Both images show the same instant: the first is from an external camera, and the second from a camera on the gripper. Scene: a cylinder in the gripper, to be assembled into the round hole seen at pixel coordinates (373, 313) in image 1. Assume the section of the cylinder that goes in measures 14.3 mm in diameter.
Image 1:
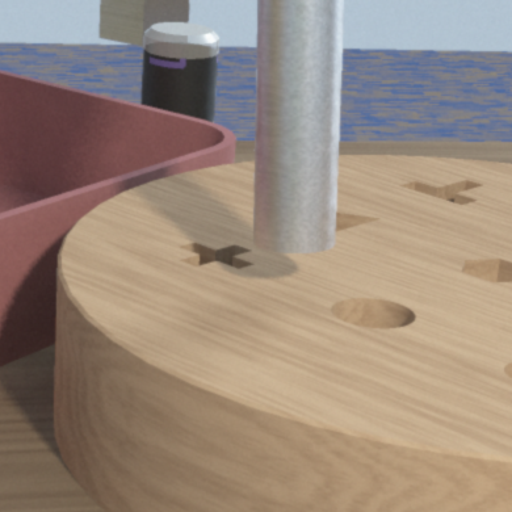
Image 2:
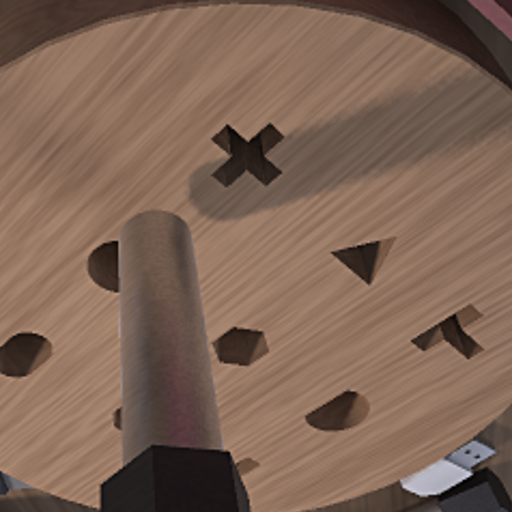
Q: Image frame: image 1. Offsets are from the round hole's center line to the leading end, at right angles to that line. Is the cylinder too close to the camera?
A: No.

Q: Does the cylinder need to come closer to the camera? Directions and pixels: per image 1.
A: Yes.

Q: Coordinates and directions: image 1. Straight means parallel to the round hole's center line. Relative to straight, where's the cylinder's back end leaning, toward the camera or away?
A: It's leaning away from the camera.

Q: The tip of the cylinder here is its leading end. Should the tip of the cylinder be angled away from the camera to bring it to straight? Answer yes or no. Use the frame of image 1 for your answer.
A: yes

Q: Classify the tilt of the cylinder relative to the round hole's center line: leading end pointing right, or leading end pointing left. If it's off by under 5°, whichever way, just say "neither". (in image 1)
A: neither

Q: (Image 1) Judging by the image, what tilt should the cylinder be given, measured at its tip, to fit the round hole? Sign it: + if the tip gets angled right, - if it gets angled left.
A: -3°
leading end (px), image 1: (294,242)
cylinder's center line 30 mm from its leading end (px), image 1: (299,67)
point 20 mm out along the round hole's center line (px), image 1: (385,200)
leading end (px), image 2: (155,241)
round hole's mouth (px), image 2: (121,267)
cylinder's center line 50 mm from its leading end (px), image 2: (172,445)
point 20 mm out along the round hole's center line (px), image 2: (117,334)
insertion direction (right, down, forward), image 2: [-0.03, -0.71, 0.70]
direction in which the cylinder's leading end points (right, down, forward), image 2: [-0.09, -0.67, 0.74]
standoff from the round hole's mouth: 9.2 mm
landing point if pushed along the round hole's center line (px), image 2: (155,213)
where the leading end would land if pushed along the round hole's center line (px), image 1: (289,292)

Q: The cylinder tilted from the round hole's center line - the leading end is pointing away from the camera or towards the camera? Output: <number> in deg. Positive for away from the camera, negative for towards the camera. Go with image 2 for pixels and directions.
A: 3

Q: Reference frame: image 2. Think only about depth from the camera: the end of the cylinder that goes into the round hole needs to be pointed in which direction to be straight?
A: Toward the camera

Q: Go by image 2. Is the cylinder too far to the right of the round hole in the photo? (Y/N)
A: Y
